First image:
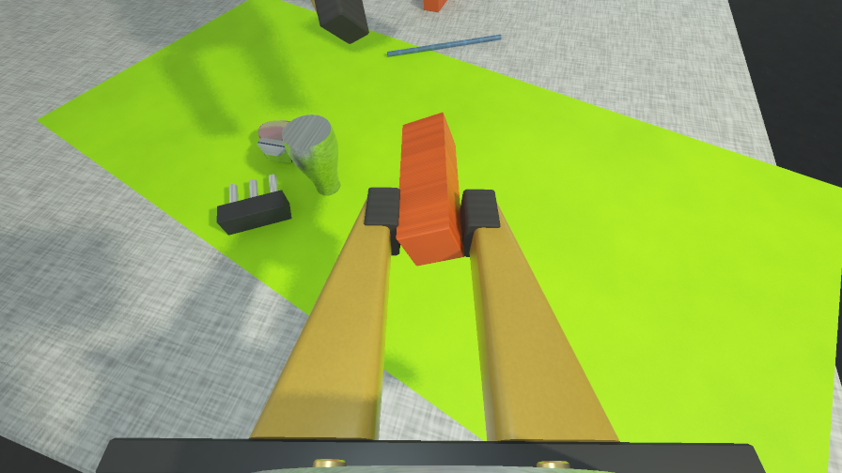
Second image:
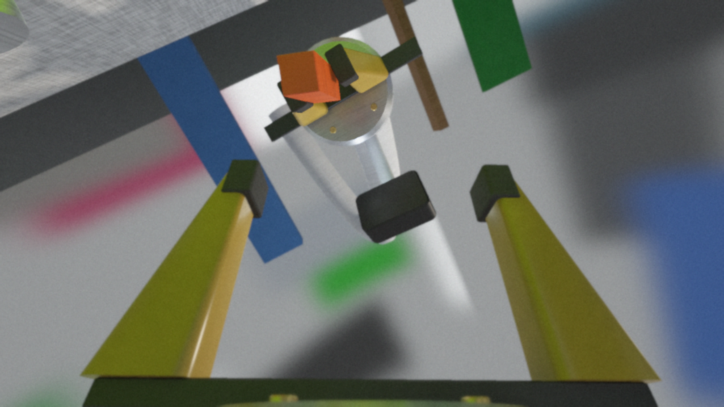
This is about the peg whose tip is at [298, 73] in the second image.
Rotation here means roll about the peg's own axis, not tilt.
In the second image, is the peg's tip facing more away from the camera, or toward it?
Toward

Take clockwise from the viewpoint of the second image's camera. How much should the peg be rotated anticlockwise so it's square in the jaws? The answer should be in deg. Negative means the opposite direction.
22

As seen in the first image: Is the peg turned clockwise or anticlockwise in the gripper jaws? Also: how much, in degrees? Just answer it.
Anticlockwise, 22°

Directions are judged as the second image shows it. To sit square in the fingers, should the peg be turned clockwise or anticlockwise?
Anticlockwise
